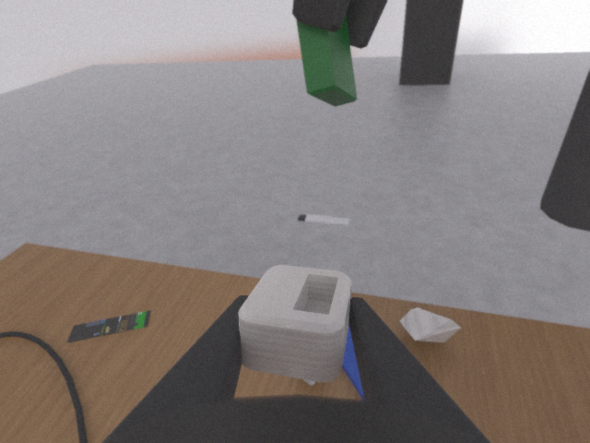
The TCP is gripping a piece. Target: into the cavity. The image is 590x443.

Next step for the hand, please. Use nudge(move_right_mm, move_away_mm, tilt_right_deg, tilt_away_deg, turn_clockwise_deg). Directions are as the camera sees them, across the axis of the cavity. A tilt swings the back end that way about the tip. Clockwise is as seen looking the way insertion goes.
nudge(-2.6, -3.5, 10, -12, -11)

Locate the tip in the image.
(334,98)

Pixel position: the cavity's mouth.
(317,292)

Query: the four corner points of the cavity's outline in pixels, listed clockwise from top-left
(308,273), (338,277), (328,314), (292,309)

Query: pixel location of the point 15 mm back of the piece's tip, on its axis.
(325,36)

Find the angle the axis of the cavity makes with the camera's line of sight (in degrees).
61 degrees

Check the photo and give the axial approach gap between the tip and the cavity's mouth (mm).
51.8 mm

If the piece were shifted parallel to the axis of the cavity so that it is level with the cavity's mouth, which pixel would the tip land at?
(326,286)

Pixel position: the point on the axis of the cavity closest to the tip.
(323,98)

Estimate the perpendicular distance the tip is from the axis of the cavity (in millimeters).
4.3 mm
